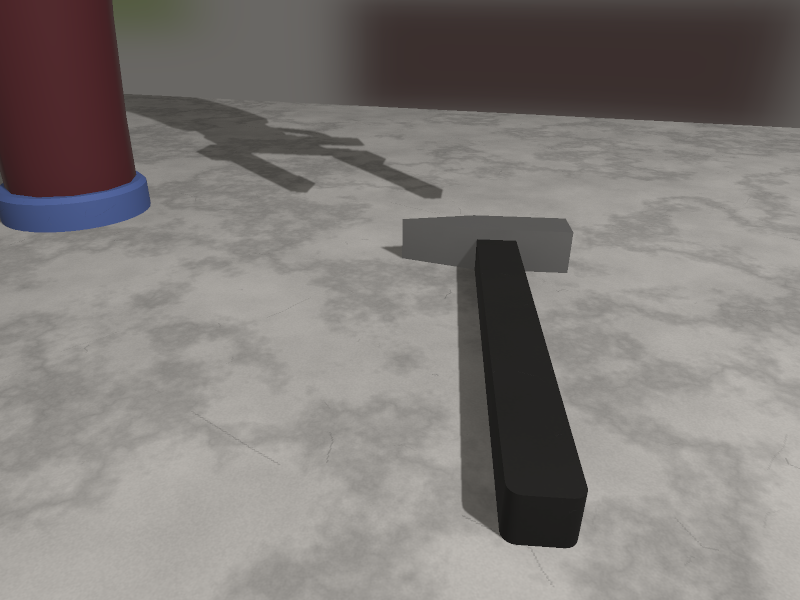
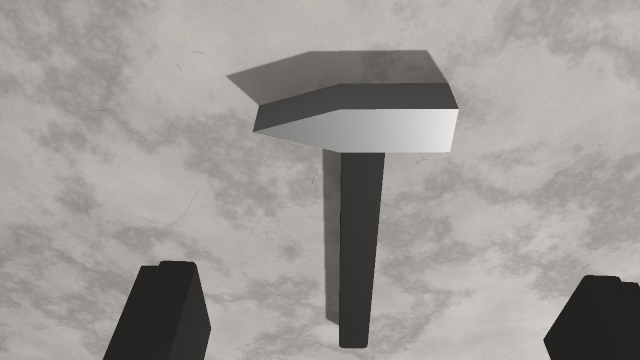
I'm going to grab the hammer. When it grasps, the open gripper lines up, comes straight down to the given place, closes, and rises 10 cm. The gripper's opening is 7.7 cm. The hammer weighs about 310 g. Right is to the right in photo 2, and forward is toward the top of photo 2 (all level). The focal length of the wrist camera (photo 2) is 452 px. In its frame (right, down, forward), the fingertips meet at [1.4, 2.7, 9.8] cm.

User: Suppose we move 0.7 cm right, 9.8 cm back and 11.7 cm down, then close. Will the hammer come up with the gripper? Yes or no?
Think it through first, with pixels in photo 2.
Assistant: Open fingertips: [291, 225] and [430, 230]
Their height above the table: 1.4 cm
Way in: clear.
The fingers overlap it by 0.3 cm from their tips.
Width at the pads: 2.1 cm
Once gripped, the pads press on it head-on.
Weight: about 310 g
Center of mass: [368, 138], 5.8 cm horizontally from the middle of where it's gripped
The pads can hold that.
Answer: Yes

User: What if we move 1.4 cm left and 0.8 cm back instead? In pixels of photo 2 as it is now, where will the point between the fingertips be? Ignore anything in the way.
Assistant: [319, 323]

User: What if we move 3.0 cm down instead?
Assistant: [373, 207]

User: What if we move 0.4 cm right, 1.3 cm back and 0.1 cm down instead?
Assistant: [393, 333]

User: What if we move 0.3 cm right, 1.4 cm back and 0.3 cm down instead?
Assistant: [389, 329]
